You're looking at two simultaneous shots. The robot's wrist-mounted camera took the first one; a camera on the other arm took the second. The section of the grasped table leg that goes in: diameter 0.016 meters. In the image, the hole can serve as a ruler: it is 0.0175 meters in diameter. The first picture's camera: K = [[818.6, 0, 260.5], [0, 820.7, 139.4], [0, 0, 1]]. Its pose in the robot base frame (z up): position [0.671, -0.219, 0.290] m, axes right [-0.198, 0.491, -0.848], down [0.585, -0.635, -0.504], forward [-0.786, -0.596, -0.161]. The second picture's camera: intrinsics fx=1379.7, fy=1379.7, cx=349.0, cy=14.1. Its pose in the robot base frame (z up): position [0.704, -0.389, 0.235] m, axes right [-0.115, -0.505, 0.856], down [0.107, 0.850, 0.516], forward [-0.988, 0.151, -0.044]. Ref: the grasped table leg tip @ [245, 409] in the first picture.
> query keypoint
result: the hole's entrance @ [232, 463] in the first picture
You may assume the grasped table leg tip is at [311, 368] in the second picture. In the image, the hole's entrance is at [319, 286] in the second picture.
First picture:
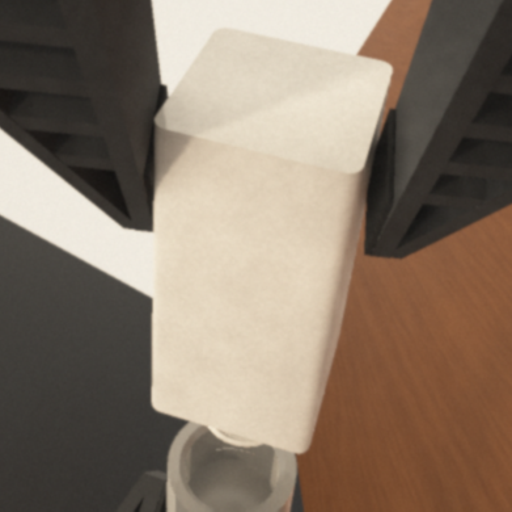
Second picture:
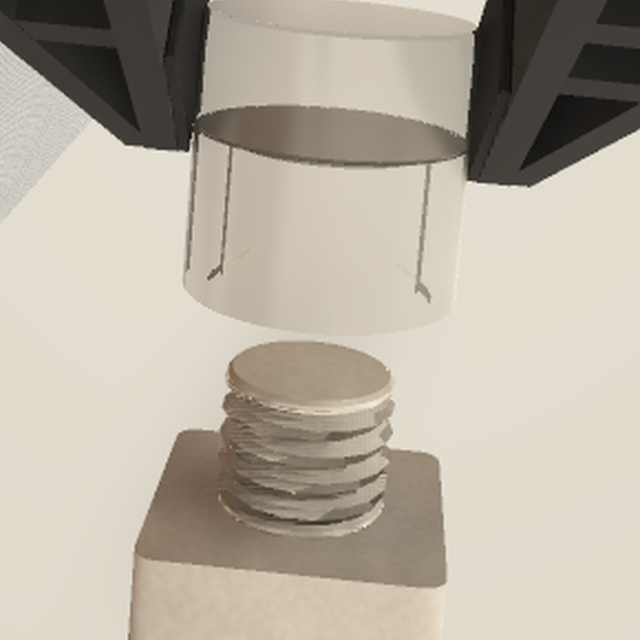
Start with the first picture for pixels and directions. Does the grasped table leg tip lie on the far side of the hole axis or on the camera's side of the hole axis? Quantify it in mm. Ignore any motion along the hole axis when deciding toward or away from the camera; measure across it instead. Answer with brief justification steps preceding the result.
The first picture: leading end at [245, 409], hole at [232, 463]
The second picture: leading end at [311, 368], hole at [319, 286]
Let g be the gap along the axis, d the offset away from the first picture's camera, and s the offset to the right in the first picture
s ≈ 1.3 mm
In the first picture it looks 9.3 mm out along the axis: 0.52 g + 0.86 d - 0.01 s = 9.3
In the second picture it looks 7.4 mm out along the axis: 0.95 g - 0.3 d - 0.07 s = 7.4
Solving: g = 9.5 mm, d = 5.1 mm
Answer: Far side, 5.1 mm

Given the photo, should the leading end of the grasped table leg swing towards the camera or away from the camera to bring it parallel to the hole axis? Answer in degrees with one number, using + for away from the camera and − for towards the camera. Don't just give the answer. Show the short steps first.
Leading end at [245, 409]
50 mm back along its center line: [268, 206]
If it were straight, that would be at [267, 205]
The difference has a component of 0.8 px towards the camera
At about 4.64 px/mm, that's 0.8 / 4.64 = 0.2 mm
Its back end leans asin(0.2 / 50) = 0° that way
Answer: 0

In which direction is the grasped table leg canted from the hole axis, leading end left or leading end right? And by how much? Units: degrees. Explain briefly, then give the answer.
Leading end at [245, 409]
50 mm back along its center line: [268, 206]
If it were straight, that would be at [267, 205]
The difference has a component of 1.0 px right
At about 6.91 px/mm, that's 1.0 / 6.91 = 0.1 mm
Its back end leans asin(0.1 / 50) = 0° that way
Answer: 0°

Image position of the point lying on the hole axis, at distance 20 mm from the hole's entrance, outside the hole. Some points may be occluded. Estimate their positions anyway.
[238, 398]

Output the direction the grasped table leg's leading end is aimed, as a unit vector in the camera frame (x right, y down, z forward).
[-0.08, 0.79, 0.61]

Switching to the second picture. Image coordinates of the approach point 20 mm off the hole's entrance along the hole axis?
[300, 504]

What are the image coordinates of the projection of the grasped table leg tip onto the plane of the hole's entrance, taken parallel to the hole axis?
[320, 268]

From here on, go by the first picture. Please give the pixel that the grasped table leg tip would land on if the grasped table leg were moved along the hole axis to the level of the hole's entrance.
[241, 439]
